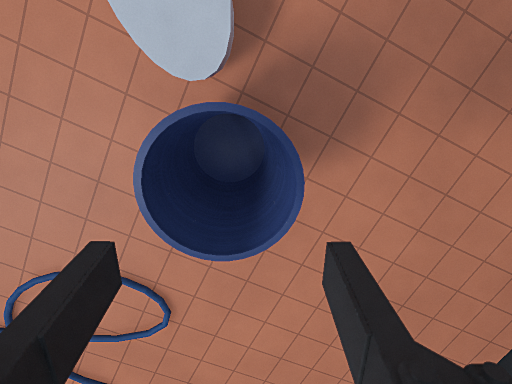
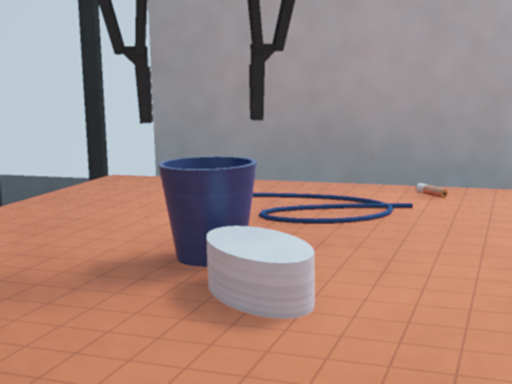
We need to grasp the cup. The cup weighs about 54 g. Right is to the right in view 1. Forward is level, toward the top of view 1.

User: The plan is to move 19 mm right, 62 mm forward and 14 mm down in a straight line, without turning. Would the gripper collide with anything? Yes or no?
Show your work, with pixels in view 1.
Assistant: Path of the gripper's tip: (222, 263) to (273, 87)
Height above the table: 106 mm to 91 mm
Nothing is in the way.
Answer: No
